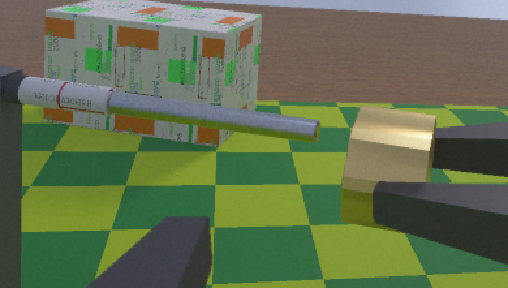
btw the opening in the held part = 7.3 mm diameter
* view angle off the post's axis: 79.8°
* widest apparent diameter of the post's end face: 19 px
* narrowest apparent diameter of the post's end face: 3 px
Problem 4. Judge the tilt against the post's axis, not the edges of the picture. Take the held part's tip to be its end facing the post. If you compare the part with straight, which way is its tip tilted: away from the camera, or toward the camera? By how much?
Away from the camera, 2.1 degrees
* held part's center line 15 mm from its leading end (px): [404, 171]
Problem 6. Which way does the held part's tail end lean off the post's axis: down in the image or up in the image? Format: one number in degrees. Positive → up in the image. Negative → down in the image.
-0.9
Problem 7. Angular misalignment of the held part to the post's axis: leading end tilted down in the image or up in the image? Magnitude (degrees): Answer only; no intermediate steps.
0.9° up
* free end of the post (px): [318, 131]
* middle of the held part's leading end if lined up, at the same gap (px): [359, 137]
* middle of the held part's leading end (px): [354, 163]
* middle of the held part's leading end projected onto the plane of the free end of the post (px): [312, 157]
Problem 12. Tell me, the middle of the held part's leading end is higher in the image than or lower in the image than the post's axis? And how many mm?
8 mm lower
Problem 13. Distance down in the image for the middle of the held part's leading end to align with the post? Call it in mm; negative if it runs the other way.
-8
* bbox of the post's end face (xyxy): [316, 122, 320, 141]
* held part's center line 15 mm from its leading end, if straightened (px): [404, 171]
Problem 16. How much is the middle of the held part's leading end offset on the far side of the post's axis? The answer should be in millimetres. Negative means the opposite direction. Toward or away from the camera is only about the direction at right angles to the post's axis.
-3
